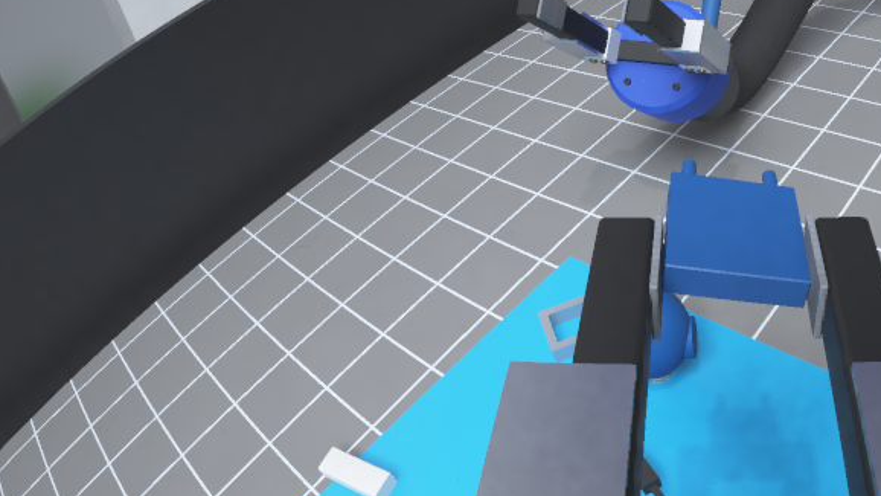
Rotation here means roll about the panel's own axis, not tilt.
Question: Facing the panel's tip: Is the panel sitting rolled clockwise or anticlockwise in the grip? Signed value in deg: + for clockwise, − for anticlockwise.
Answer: -9
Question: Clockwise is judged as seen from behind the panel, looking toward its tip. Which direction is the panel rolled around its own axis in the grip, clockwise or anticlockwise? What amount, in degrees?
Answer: 9° clockwise
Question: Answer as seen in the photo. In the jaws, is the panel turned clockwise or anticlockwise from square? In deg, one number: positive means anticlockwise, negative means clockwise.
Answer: -9
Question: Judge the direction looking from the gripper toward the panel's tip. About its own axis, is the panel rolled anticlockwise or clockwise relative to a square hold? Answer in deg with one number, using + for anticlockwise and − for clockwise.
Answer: -9
